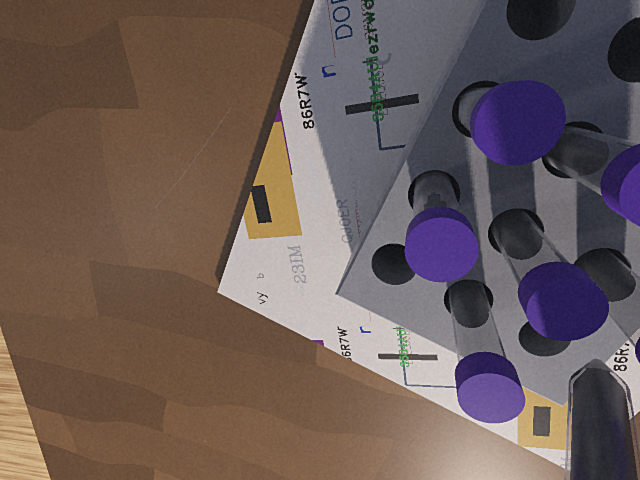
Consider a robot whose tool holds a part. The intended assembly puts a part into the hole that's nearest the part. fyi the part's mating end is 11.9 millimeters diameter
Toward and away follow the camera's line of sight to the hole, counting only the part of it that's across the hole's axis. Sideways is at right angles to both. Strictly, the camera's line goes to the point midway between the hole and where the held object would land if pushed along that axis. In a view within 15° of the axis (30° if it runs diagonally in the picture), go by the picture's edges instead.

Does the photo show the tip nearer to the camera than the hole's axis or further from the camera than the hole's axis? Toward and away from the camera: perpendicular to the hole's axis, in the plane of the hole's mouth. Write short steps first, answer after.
Tip at (597, 363), hole at (544, 336)
Gap along the axis ≈ 24.1 mm
Pushed straight in, it lands at (565, 313)
Its miss has a component of 15.5 px nearer to the camera
Scale that way ≈ 2.79 px/mm
Offset = 15.5 / 2.79 = 5.6 mm
So: nearer

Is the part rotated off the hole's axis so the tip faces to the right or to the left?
right

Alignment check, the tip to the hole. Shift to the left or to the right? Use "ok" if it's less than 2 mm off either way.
left

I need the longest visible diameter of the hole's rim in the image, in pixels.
53 px

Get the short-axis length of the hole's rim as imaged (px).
40 px

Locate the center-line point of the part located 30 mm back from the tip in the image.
(601, 451)

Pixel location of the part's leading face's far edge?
(599, 368)

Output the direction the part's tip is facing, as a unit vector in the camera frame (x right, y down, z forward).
[0.54, -0.32, 0.78]
